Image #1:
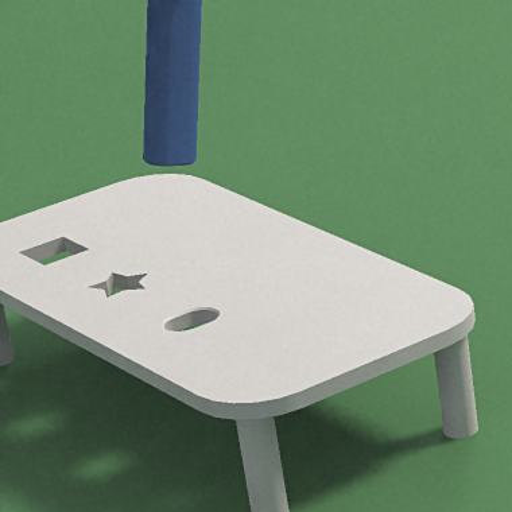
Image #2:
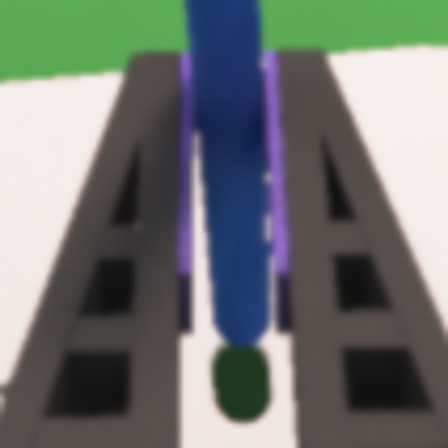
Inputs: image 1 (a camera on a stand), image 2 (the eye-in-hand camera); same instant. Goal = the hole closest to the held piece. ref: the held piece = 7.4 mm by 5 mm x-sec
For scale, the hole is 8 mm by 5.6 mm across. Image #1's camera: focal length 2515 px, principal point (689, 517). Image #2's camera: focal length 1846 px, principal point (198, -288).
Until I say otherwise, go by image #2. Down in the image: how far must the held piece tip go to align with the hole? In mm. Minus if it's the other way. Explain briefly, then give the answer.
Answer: Tip at (241, 306), hole at (241, 379)
Gap along the axis ≈ 23.3 mm
Pushed straight in, it lands at (240, 369)
Its miss has a component of 10.5 px up in the image
Scale that way ≈ 11.06 px/mm
Offset = 10.5 / 11.06 = 0.9 mm
So: 0.9

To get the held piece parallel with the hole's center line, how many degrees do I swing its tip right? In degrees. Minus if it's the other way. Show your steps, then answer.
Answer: Tip at (241, 306)
30 mm back along its center line: (229, 105)
If it were straight, that would be at (242, 196)
The difference has a component of 12.5 px left
At about 14.15 px/mm, that's 12.5 / 14.15 = 0.9 mm
Its rear end leans asin(0.9 / 30) = 2° that way, so its tip points right
So: -2

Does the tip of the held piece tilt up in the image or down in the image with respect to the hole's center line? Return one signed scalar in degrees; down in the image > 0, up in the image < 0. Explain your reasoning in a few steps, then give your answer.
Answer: Tip at (241, 306)
30 mm back along its center line: (229, 105)
If it were straight, that would be at (242, 196)
The difference has a component of 94.2 px up in the image
At about 13.78 px/mm, that's 94.2 / 13.78 = 6.8 mm
Its rear end leans asin(6.8 / 30) = 13° that way, so its tip points down in the image
So: 13

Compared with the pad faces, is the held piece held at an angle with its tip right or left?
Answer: right
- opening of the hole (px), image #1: (190, 319)
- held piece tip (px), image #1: (169, 162)
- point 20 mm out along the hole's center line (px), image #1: (167, 186)
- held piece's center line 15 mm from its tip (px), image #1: (173, 53)
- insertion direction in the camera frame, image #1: [0.06, 0.87, 0.49]
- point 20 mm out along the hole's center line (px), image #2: (242, 327)
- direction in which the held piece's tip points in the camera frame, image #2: [0.05, 0.71, 0.71]
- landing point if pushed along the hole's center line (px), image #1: (196, 316)

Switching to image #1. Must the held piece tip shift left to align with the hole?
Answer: yes

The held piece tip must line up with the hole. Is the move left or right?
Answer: left
